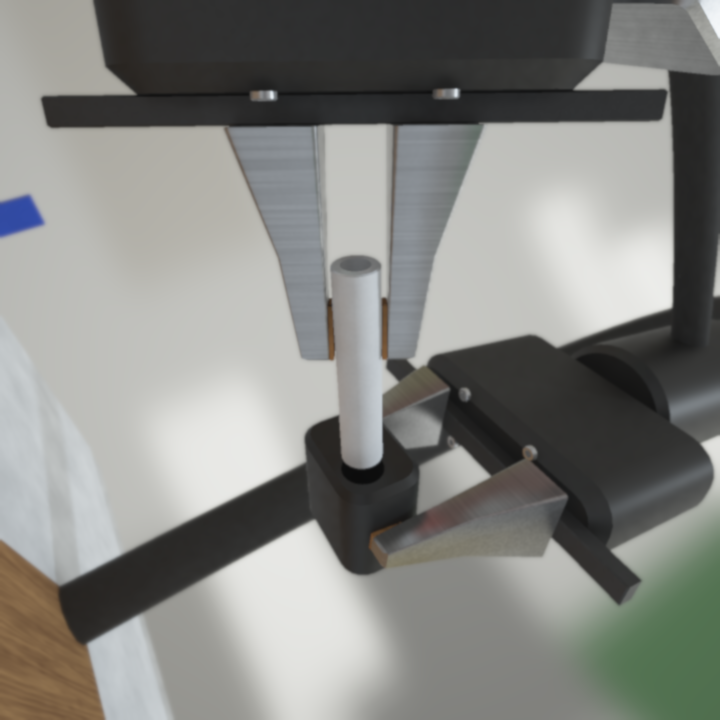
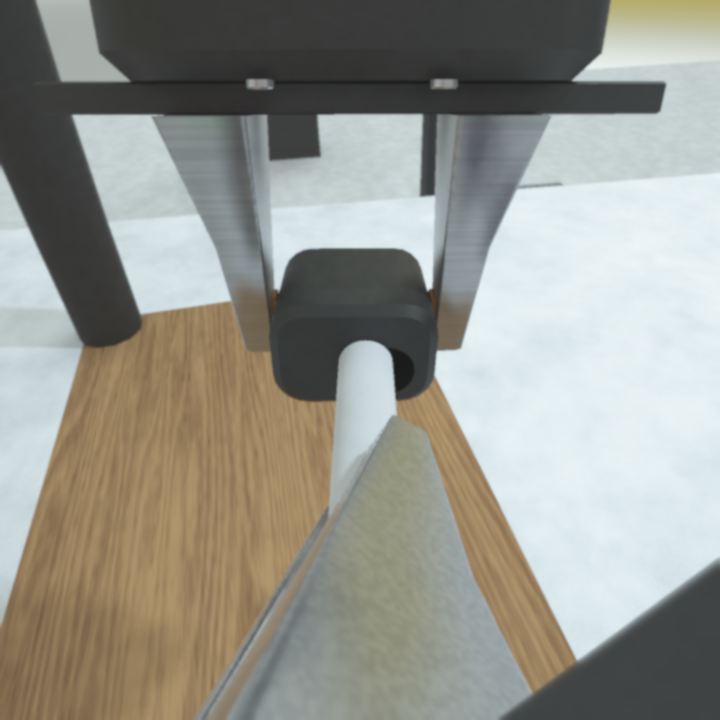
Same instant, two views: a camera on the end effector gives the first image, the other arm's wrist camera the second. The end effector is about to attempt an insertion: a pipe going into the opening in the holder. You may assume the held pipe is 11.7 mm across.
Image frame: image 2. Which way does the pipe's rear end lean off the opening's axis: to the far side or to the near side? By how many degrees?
0.5° to the far side
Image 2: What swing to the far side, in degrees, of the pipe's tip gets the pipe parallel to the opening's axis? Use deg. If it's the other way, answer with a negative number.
0.5
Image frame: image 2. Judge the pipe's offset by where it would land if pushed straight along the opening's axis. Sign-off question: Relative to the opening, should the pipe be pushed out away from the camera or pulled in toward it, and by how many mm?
Out away from the camera, 2.7 mm
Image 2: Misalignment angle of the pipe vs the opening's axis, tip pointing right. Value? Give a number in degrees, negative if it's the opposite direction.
1.1
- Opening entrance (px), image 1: (362, 468)
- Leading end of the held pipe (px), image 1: (362, 453)
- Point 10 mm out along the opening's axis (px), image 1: (362, 442)
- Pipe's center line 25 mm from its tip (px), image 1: (359, 384)
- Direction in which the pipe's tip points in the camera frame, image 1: [0.03, 0.82, 0.57]
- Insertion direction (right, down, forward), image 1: [0.01, 0.82, 0.58]
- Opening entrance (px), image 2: (387, 371)
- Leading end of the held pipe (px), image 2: (365, 363)
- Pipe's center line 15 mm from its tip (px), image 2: (365, 406)
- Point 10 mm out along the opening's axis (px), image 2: (389, 398)
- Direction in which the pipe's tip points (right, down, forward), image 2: [0.01, -0.55, 0.83]
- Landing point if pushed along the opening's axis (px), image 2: (365, 362)
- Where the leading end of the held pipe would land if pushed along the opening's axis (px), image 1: (362, 454)
